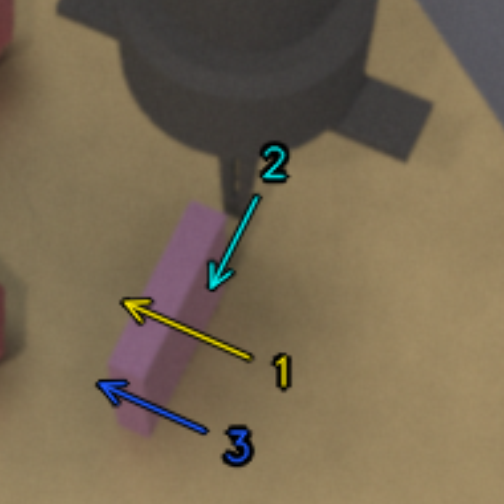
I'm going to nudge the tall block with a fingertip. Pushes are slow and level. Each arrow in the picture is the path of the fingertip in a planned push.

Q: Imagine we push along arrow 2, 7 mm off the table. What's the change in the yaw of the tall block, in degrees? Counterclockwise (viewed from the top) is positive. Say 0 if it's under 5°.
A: 0
